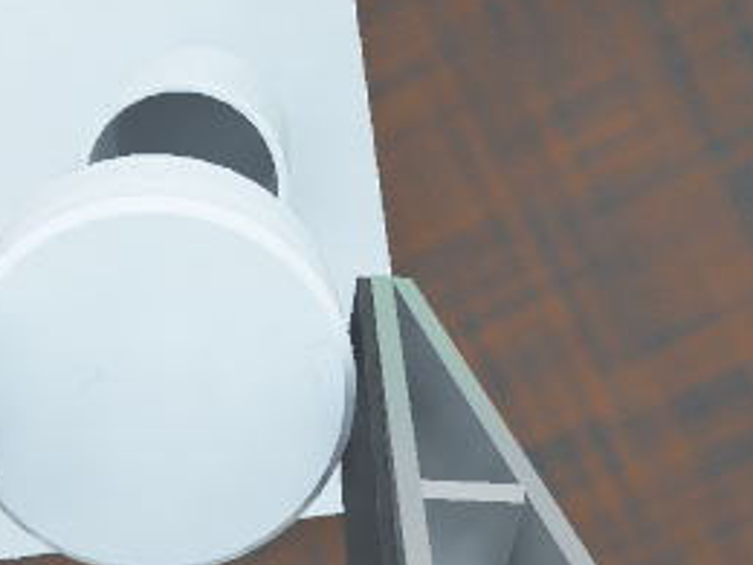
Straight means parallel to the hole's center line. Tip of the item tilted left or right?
Left
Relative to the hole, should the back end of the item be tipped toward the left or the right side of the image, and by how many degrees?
Toward the left side, 3 degrees
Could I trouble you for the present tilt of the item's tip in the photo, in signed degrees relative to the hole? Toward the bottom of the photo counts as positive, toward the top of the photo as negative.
-5°
